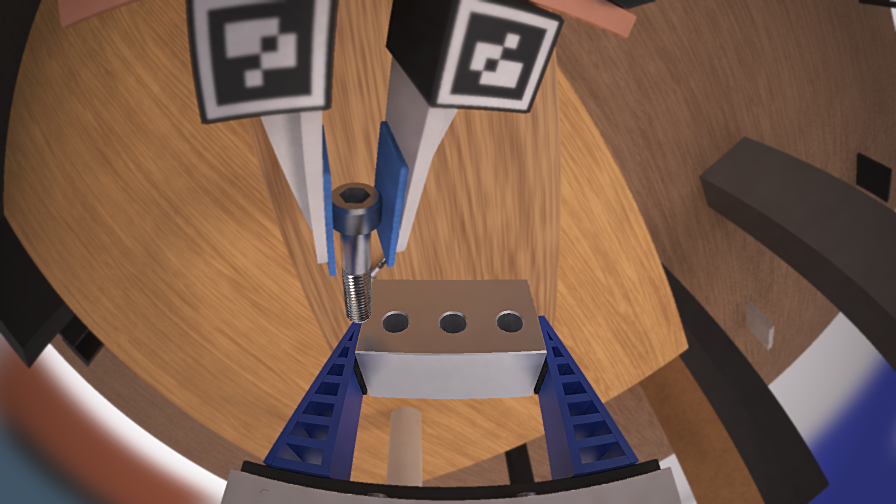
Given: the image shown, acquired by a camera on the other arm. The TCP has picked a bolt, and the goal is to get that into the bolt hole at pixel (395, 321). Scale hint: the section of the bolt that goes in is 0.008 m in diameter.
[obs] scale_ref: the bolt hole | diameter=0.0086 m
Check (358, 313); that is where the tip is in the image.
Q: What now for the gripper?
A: Swing the bolt's tail end 7 degrees left and 9 degrees farther from the camera, pivoting on its tip. Move the bolt 11 mm right. Then slide it straight in.
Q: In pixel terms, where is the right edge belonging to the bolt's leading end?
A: (370, 312)
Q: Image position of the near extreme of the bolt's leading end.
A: (360, 323)
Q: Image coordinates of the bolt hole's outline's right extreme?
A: (408, 318)
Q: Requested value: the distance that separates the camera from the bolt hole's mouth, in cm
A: 11.0 cm
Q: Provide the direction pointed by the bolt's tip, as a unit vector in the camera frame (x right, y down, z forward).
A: [-0.16, 0.73, 0.66]
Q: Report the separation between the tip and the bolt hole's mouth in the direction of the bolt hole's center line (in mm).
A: 7
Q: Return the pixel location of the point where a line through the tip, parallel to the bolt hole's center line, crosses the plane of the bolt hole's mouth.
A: (362, 328)
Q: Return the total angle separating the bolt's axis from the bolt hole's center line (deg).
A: 11
